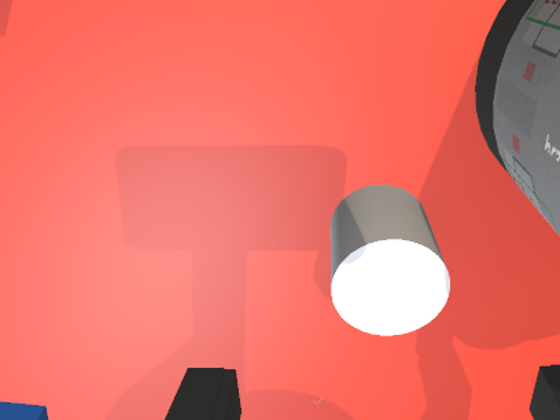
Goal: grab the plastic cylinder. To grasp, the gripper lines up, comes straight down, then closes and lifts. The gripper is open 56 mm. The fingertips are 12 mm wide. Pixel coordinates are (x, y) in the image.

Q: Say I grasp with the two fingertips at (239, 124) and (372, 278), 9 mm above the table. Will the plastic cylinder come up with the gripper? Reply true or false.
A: false
